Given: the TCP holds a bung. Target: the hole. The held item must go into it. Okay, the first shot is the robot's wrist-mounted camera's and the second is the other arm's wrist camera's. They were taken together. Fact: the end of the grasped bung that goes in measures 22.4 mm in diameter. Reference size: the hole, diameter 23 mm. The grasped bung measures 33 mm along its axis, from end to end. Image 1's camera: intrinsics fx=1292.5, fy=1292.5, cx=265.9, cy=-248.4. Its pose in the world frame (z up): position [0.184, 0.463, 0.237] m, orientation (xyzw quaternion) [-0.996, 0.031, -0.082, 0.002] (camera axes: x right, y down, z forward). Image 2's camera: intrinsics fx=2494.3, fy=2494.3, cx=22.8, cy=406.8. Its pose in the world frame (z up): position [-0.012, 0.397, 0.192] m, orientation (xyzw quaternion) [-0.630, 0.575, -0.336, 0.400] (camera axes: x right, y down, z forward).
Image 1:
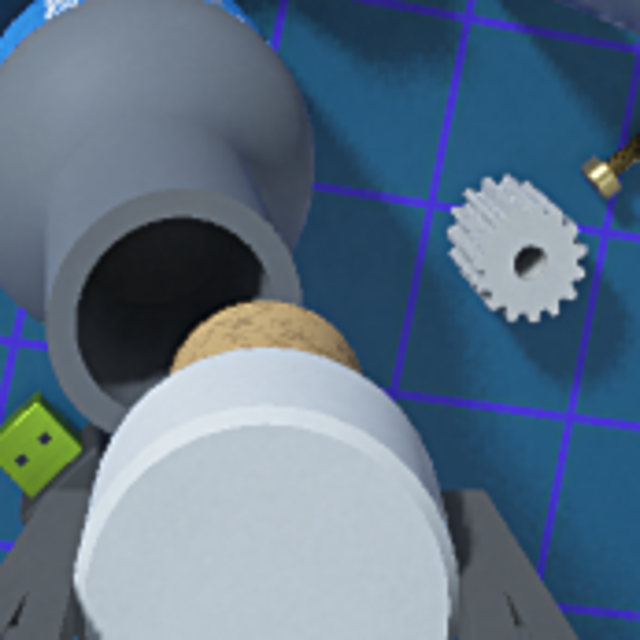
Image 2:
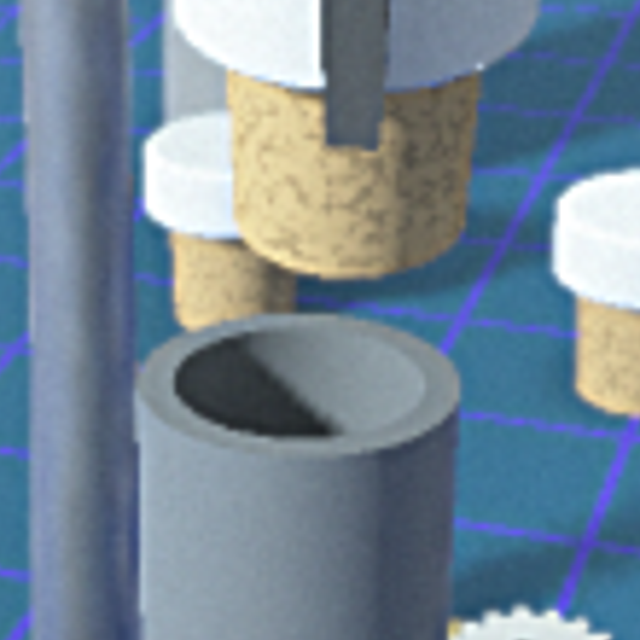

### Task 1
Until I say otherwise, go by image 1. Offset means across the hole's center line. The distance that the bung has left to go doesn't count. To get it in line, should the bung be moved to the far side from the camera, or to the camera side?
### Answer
To the camera side, 5.9 mm.
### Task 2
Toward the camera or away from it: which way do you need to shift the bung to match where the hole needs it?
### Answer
Toward
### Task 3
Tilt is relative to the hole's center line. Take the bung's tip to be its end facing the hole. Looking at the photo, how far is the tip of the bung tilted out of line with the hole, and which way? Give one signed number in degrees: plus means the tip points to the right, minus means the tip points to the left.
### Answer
9°
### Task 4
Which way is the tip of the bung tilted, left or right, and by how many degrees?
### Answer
Right, 9 degrees
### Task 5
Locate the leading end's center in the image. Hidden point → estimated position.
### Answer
(266, 401)
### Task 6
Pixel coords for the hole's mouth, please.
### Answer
(176, 317)
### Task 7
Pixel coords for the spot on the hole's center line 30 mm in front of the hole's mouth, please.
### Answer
(206, 454)
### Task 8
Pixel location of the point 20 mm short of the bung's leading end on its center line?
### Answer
(266, 512)
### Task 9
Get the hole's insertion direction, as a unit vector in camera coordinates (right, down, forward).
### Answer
[-0.16, 0.01, 0.99]
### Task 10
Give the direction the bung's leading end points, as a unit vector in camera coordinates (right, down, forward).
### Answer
[0.00, 0.00, 1.00]
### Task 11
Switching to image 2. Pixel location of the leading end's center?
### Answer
(349, 213)
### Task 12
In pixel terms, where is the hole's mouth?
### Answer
(298, 381)
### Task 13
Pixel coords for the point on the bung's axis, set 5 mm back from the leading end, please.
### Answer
(350, 166)
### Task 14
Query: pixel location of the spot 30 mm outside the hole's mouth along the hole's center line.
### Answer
(303, 70)
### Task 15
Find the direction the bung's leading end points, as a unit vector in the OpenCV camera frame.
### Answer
[0.05, 0.80, 0.59]
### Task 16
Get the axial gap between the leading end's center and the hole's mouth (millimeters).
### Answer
13.3
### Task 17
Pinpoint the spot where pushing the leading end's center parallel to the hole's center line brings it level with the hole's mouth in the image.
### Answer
(345, 343)
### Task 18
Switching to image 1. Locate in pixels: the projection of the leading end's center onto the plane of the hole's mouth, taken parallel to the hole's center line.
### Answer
(247, 345)
